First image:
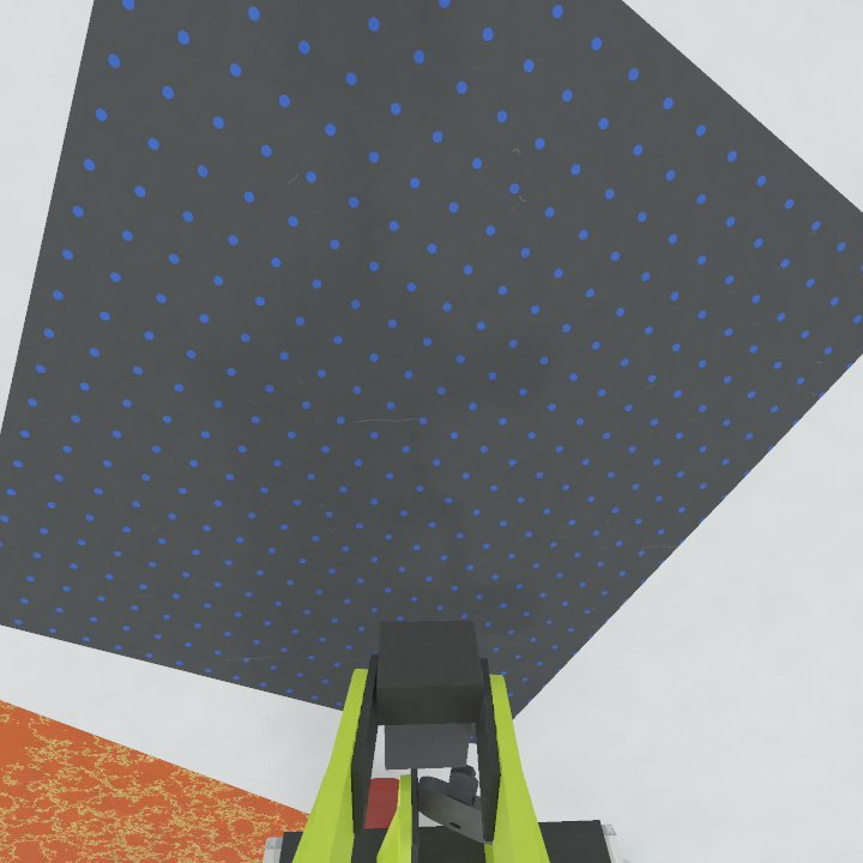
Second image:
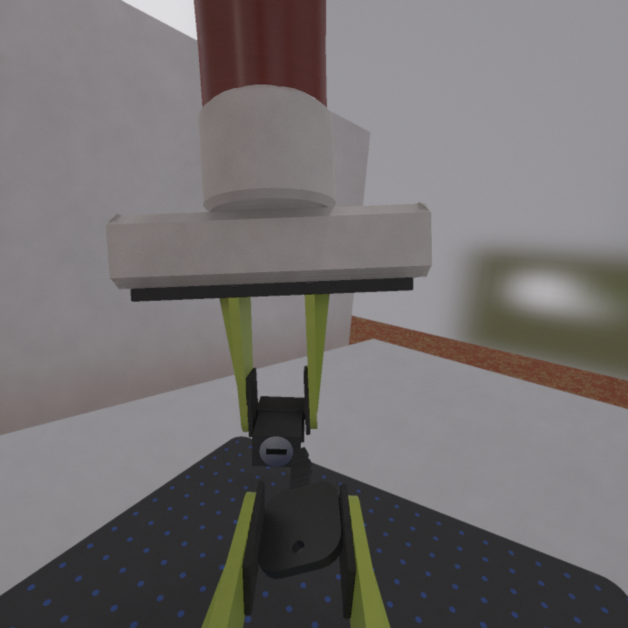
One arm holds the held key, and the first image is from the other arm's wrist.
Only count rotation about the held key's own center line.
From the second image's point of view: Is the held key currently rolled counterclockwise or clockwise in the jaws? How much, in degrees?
22.3° counterclockwise

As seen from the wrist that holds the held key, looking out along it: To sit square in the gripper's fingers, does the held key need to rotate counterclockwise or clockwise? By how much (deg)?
22.3° clockwise

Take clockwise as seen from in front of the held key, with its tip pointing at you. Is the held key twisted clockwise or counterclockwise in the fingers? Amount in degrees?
22.3° clockwise

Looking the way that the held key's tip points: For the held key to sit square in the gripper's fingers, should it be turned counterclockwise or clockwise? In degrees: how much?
22.3° clockwise
